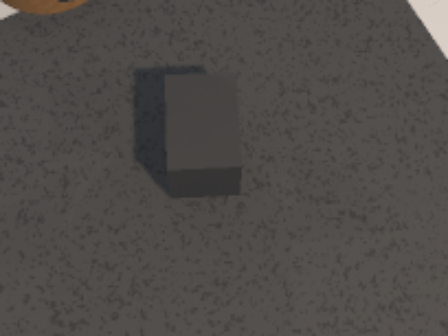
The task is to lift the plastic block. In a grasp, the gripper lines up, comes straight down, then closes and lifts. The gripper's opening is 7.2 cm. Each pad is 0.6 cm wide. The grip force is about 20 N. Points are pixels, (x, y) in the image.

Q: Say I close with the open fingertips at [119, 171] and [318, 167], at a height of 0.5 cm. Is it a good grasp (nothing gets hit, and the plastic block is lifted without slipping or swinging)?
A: Yes.
